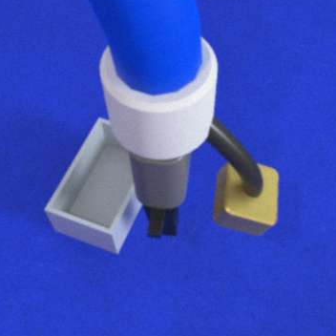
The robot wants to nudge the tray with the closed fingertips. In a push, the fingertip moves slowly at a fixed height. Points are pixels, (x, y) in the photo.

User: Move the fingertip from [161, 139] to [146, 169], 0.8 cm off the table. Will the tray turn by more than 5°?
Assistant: Yes.
